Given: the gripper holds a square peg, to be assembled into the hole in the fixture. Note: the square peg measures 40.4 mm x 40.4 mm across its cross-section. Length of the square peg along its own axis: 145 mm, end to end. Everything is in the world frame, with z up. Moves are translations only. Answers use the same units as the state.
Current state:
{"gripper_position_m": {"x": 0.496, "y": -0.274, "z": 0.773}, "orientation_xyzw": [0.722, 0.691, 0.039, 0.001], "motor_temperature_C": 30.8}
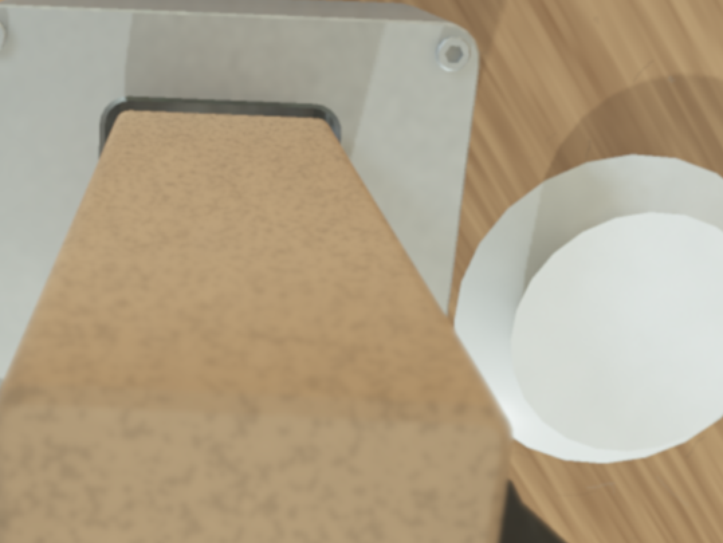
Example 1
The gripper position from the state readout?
{"x": 0.496, "y": -0.274, "z": 0.773}

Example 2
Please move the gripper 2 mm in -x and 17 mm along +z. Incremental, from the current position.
{"x": -0.002, "y": 0.000, "z": 0.017}
